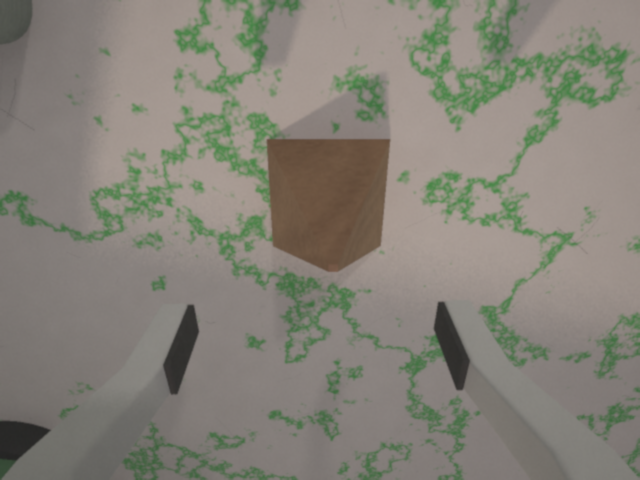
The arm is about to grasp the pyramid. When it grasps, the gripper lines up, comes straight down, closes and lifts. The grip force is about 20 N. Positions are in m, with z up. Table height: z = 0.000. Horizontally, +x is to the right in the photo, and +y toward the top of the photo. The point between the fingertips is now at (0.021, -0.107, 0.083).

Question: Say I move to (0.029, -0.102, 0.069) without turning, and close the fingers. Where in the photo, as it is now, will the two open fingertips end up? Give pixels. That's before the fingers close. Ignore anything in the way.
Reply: (229, 280) and (450, 277)

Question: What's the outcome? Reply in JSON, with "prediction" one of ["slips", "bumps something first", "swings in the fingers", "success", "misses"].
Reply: {"prediction": "misses"}
